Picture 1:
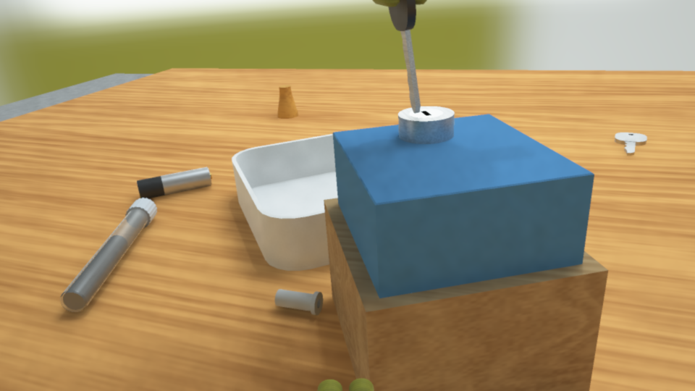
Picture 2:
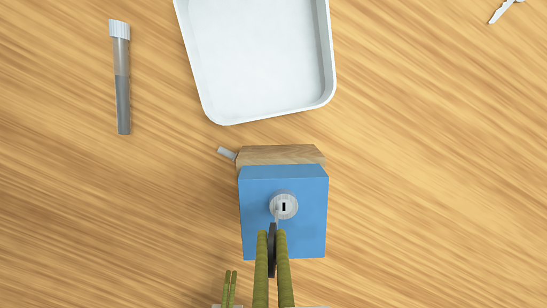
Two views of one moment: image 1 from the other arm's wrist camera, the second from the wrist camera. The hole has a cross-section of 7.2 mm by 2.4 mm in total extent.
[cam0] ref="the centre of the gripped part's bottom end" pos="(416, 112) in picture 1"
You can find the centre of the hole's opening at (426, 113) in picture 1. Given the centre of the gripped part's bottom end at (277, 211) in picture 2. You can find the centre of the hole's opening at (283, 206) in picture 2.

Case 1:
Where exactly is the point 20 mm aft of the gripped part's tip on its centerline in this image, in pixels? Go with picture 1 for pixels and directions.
(408, 58)

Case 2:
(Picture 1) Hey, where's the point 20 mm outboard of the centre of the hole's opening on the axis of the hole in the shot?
(425, 59)

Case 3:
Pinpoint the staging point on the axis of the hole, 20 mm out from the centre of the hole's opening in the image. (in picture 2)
(286, 223)

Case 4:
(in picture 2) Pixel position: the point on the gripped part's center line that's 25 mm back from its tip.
(274, 230)

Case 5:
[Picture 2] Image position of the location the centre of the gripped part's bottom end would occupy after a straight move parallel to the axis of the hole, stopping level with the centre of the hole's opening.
(277, 210)

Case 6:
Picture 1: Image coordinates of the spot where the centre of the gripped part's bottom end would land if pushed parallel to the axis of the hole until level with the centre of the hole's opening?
(416, 116)

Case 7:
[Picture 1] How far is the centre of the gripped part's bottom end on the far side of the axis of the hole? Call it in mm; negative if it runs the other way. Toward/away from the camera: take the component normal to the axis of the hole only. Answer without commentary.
-4

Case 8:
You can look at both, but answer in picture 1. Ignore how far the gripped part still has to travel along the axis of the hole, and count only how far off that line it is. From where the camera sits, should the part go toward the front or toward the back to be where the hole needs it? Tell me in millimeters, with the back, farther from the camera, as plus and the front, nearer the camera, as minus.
+4 mm

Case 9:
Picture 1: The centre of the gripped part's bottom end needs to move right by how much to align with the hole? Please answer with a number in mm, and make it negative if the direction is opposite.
4

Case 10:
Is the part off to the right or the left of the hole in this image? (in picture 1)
The left

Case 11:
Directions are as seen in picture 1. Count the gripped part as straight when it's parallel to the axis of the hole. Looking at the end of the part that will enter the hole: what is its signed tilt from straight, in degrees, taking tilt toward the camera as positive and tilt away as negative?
3°

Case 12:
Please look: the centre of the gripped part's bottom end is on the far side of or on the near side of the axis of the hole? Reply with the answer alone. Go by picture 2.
far side

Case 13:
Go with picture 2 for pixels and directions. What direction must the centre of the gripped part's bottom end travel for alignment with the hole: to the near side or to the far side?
near side
